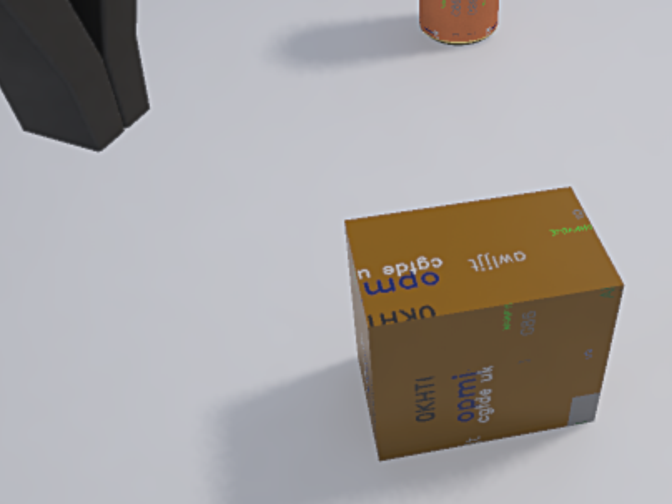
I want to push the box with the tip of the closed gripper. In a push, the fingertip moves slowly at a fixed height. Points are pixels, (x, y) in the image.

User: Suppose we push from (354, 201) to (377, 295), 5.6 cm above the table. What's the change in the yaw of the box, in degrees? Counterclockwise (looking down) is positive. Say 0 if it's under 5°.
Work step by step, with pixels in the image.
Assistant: In the image, it goes mostly down.
The center of mass is at (474, 325). Projected to the push's height, it's at (475, 295).
The push's line passes left of the center of mass.
Pushing down, left of the center of mass, turns it counterclockwise.
Answer: 29
